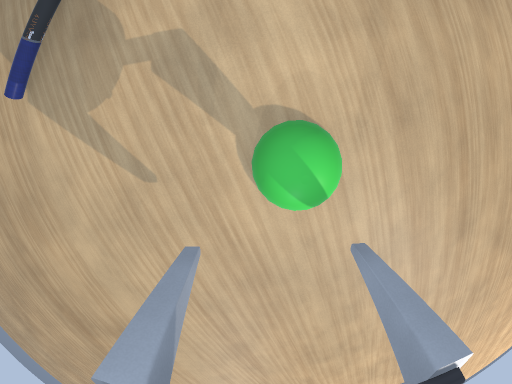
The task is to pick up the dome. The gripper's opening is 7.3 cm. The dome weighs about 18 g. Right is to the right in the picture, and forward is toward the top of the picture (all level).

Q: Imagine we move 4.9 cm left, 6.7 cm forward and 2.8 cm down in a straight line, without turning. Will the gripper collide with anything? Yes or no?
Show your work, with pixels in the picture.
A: Path of the gripper's tip: (277, 250) to (178, 101)
Height above the table: 3.2 cm to 0.4 cm
After 3.1 cm, a finger hits the dome at (319, 191).
Answer: Yes
